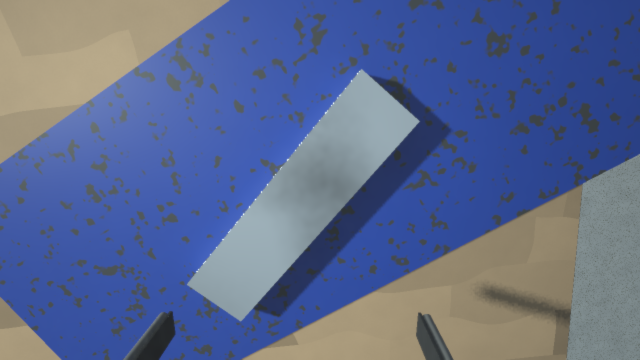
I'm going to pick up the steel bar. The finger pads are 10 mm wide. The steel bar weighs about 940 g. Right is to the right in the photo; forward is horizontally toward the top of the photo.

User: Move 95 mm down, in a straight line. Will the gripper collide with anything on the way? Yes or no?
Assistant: Yes

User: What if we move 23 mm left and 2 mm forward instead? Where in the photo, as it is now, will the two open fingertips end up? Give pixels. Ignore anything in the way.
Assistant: [112, 317] and [354, 319]

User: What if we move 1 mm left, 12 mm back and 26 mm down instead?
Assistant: [202, 305] and [395, 307]

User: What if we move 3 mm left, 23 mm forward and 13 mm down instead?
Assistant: [177, 249] and [404, 250]

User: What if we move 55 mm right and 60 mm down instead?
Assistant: [323, 247] and [481, 248]

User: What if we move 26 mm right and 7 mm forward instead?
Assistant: [244, 305] and [492, 306]

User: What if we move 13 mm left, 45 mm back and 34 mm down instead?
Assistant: [192, 350] and [364, 351]

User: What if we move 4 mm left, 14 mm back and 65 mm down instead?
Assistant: [224, 265] and [374, 265]
